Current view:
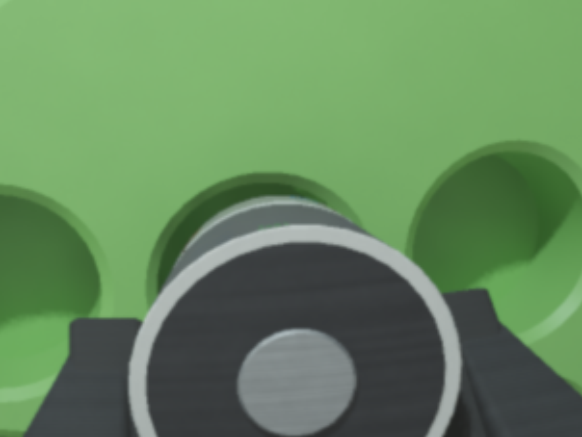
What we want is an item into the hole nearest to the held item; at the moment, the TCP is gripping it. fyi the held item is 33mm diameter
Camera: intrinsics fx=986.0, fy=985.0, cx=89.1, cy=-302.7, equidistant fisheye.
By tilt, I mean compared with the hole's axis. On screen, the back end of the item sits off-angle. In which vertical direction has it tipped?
Up

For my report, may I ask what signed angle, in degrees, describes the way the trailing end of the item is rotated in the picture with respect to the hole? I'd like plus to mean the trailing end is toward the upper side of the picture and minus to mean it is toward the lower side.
+2°

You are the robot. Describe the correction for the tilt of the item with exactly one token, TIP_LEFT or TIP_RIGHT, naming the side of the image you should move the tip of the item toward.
TIP_LEFT

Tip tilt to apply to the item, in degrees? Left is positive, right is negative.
+8°
